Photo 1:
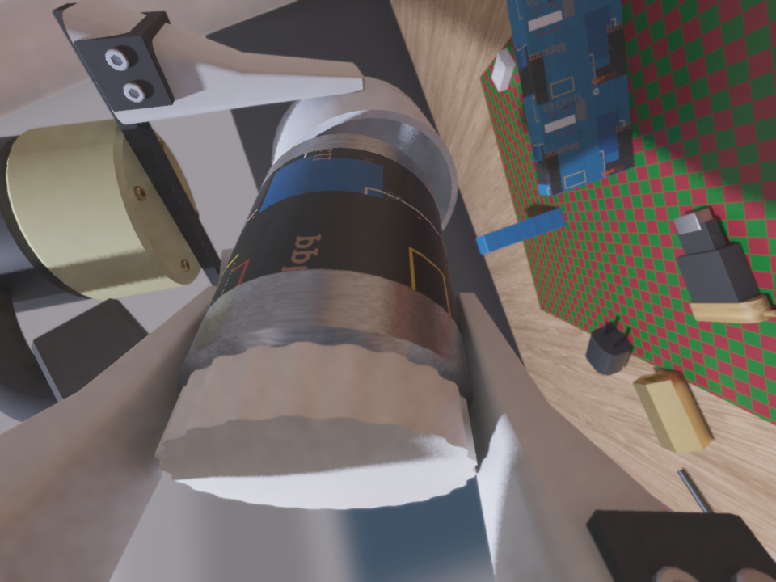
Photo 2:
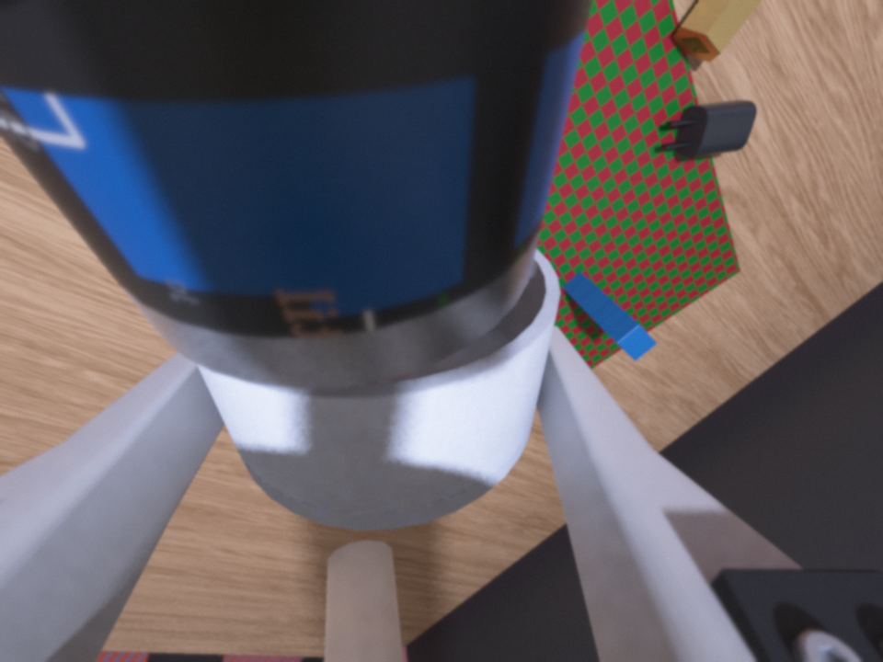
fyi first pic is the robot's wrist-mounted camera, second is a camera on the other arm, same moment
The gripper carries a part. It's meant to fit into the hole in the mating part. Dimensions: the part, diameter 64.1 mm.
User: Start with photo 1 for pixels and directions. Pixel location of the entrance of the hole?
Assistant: (369, 208)
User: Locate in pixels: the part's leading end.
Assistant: (351, 218)
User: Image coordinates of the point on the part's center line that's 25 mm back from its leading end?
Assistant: (346, 264)
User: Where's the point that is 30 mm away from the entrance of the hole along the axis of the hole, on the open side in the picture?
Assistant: (384, 257)
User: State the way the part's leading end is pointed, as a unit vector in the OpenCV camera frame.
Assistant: [-0.01, -0.74, 0.67]
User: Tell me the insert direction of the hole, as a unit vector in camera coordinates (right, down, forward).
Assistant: [-0.21, -0.72, 0.66]
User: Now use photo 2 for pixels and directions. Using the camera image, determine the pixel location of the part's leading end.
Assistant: (350, 244)
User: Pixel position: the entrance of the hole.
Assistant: (379, 269)
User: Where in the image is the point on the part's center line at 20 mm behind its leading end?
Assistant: (327, 126)
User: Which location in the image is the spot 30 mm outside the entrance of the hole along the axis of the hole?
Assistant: (363, 106)
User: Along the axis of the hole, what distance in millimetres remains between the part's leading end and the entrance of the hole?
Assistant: 9.4 mm
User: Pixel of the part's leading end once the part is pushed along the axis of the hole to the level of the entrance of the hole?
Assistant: (356, 289)
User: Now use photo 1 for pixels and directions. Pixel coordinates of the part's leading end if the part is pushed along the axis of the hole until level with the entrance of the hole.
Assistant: (347, 204)
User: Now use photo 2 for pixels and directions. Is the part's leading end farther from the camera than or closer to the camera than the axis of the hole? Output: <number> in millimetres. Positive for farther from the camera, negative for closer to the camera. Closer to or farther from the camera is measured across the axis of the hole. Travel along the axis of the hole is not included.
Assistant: -7.5
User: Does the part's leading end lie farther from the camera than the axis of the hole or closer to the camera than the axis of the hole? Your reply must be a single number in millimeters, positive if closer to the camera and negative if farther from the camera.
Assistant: 7.5
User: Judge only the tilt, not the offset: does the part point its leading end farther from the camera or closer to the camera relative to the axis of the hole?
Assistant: farther
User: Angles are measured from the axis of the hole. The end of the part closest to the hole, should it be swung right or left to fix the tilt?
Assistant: It should be swung left.
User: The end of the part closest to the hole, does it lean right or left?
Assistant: It leans right.
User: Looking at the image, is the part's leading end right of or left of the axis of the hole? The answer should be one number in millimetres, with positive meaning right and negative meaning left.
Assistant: -4.8
